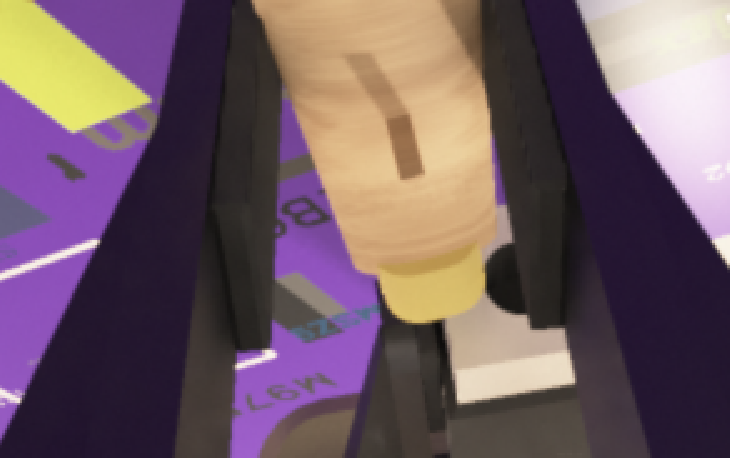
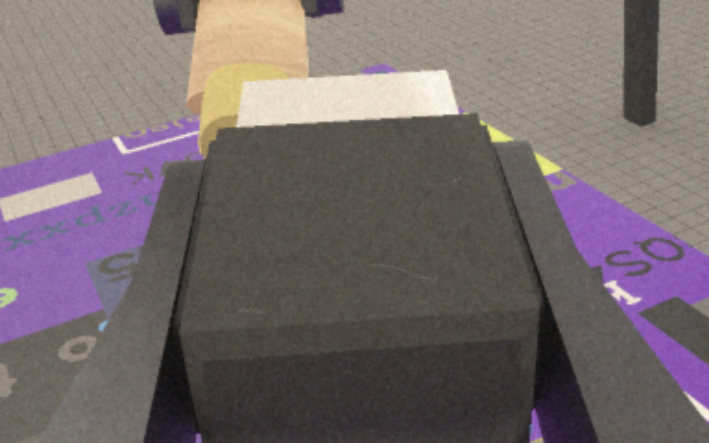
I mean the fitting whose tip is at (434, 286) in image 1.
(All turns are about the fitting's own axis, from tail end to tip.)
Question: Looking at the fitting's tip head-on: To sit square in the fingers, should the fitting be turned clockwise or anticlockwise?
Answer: Anticlockwise
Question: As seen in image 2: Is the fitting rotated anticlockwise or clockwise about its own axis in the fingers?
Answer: Clockwise
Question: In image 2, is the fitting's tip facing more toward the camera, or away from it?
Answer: Toward
